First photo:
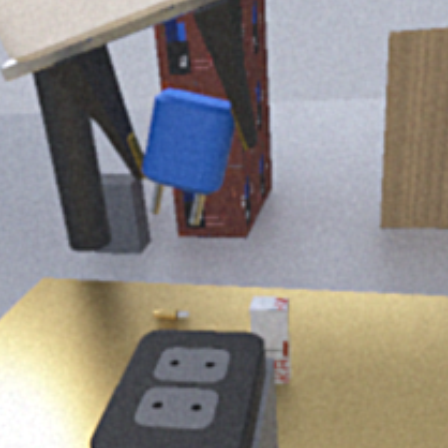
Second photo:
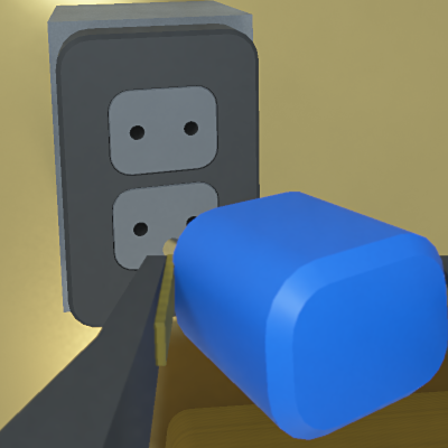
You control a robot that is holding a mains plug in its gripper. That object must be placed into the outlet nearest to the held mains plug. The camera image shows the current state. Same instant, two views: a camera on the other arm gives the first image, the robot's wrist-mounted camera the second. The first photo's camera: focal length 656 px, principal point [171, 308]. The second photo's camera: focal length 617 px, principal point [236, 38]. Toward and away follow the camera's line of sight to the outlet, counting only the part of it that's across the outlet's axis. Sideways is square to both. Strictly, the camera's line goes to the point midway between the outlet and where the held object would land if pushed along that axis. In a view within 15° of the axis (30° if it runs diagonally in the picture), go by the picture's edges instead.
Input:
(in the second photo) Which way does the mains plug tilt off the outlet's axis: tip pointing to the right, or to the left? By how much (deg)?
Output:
Left, 18°
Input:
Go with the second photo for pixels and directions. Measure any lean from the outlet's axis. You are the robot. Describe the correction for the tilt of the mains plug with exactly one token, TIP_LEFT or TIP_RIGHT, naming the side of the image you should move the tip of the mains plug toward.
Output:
TIP_RIGHT
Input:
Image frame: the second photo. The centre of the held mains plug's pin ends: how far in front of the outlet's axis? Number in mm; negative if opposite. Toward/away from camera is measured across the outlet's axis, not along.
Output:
-2
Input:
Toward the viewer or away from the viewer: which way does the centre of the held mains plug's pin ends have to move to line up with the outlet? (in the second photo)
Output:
Toward
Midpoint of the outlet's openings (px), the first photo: [192, 363]
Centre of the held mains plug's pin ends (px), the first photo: [174, 218]
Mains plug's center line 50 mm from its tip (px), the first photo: [196, 108]
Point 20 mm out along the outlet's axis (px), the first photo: [188, 331]
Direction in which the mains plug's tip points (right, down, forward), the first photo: [-0.19, 0.88, 0.44]
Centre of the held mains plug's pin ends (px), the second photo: [210, 237]
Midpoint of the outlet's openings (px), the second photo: [164, 130]
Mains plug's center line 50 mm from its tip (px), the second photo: [358, 327]
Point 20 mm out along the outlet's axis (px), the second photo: [172, 147]
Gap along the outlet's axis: 82 mm
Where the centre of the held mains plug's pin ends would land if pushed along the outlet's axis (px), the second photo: [164, 135]
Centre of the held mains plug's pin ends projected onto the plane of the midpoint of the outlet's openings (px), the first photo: [191, 365]
